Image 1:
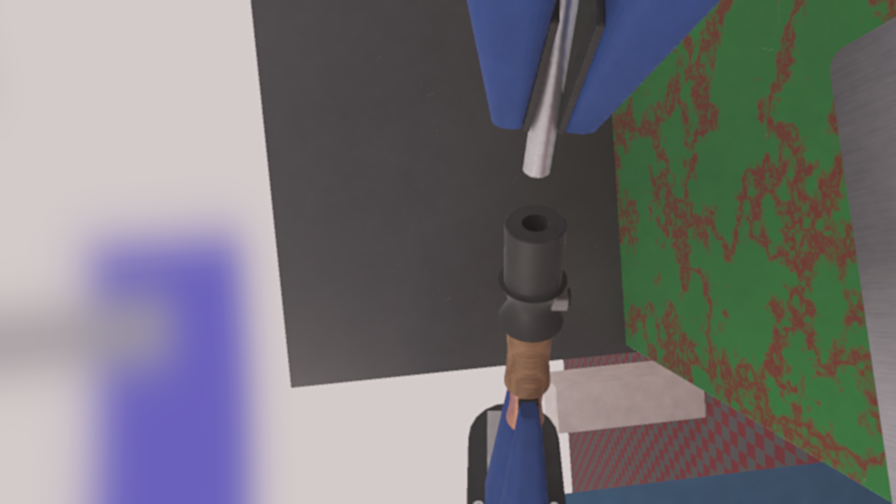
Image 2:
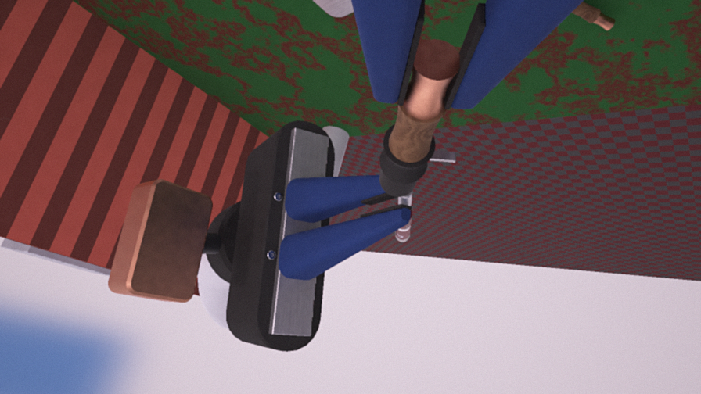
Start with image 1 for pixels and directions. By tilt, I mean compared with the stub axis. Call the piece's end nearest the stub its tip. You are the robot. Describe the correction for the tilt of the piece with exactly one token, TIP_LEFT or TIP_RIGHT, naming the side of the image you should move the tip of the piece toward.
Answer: TIP_RIGHT
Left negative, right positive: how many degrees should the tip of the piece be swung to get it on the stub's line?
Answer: 5°
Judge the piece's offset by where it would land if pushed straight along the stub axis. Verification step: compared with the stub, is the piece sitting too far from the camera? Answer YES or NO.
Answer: NO
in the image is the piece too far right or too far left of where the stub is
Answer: too far right
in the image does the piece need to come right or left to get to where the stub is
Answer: left
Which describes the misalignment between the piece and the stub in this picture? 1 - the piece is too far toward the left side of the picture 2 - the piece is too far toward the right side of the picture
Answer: 2
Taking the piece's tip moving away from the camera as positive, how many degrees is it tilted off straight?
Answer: -7°
